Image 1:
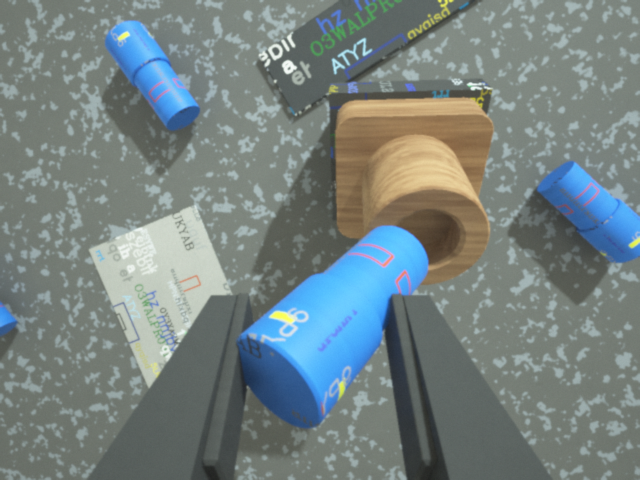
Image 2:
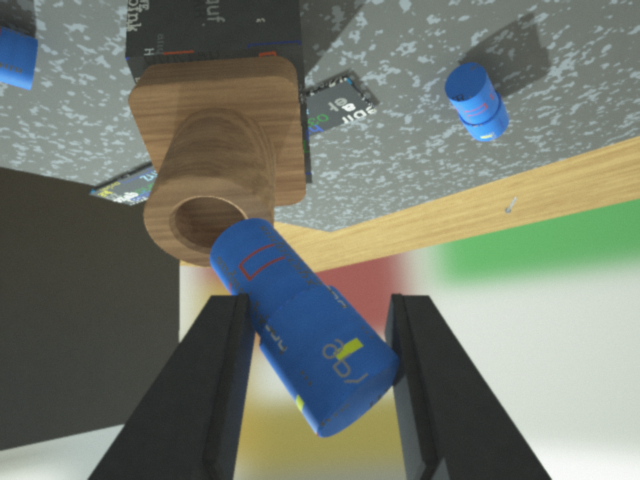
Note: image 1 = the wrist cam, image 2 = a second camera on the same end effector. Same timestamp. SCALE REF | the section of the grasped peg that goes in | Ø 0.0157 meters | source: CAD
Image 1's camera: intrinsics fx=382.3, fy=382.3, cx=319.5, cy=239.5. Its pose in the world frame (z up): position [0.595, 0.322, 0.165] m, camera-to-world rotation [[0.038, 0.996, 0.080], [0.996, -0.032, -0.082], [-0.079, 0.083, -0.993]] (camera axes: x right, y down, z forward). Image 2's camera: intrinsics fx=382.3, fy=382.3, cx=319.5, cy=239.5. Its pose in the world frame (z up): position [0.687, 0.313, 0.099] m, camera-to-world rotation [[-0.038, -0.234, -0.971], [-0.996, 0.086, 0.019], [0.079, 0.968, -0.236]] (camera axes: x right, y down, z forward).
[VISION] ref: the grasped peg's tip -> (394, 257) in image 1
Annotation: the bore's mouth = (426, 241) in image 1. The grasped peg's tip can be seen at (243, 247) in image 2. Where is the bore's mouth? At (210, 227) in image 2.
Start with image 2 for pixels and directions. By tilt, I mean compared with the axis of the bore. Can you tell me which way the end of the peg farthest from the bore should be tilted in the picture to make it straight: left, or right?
Left

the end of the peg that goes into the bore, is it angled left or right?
left
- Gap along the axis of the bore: 6.8 mm

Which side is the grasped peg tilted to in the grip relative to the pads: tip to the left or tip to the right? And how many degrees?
Left, 35.9°
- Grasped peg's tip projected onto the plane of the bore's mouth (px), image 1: (391, 239)
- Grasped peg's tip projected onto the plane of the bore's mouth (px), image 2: (245, 226)
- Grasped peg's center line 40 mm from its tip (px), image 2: (361, 399)
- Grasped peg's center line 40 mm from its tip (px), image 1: (275, 382)
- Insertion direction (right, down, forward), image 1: [0.06, -0.60, 0.80]
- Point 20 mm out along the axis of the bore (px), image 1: (442, 303)
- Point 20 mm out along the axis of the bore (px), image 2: (196, 297)
